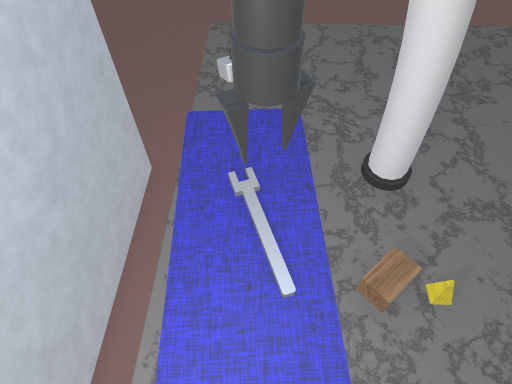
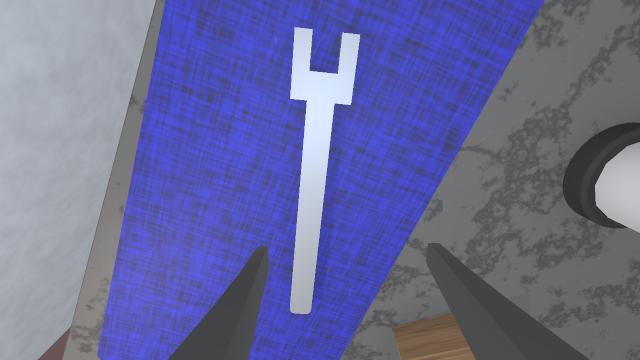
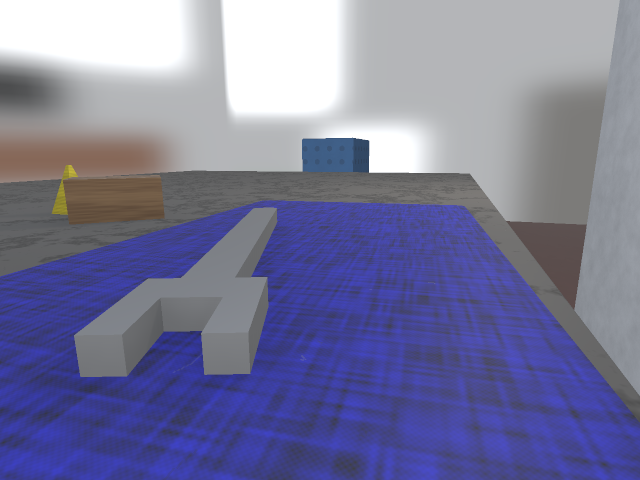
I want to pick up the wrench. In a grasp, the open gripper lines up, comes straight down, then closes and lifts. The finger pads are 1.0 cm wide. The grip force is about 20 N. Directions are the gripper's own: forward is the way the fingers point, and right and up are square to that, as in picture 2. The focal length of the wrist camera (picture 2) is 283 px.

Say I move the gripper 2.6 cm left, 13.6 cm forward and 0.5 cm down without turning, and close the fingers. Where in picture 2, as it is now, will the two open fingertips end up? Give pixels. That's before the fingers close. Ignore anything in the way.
(265, 168) and (337, 166)

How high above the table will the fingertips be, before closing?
0.7 cm

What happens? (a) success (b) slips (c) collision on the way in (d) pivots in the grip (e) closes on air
a

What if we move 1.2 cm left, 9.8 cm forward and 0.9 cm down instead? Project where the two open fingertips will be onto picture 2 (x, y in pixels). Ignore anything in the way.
(275, 187) and (359, 185)

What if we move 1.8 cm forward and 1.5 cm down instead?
(277, 260) and (409, 257)
